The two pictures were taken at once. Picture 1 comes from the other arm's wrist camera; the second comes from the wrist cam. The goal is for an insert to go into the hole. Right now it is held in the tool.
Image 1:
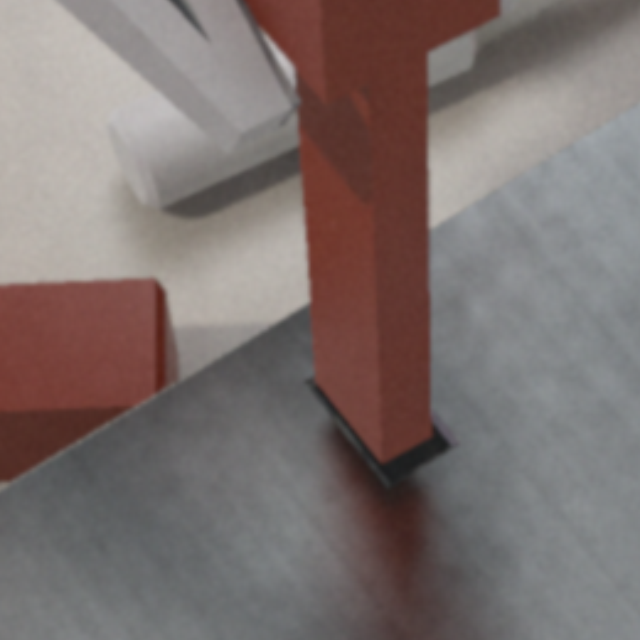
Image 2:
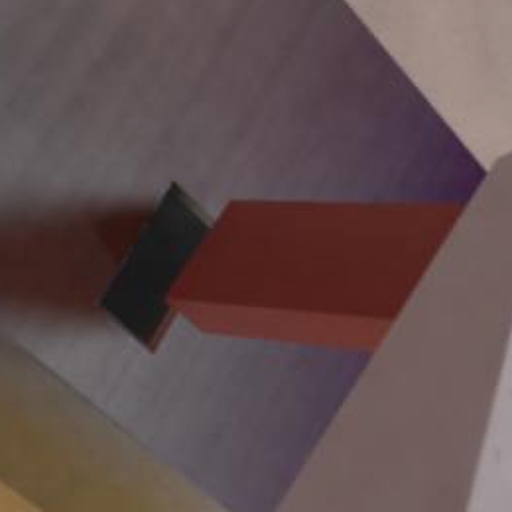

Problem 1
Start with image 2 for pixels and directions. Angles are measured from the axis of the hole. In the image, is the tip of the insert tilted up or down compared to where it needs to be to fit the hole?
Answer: up
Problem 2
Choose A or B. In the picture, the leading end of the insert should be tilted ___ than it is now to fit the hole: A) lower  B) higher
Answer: A
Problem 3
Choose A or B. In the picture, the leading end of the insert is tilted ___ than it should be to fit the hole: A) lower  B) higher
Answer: B
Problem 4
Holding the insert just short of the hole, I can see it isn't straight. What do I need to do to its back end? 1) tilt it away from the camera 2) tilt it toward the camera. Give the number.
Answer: 1
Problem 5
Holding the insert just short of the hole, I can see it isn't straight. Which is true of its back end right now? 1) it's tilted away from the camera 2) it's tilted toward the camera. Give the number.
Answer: 2
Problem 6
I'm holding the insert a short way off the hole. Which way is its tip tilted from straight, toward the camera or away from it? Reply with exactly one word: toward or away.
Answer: away
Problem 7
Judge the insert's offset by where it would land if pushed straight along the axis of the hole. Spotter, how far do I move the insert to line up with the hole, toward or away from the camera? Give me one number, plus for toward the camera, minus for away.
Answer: +2.2 mm
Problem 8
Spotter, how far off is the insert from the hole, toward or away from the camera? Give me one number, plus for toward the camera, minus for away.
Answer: -2.2 mm
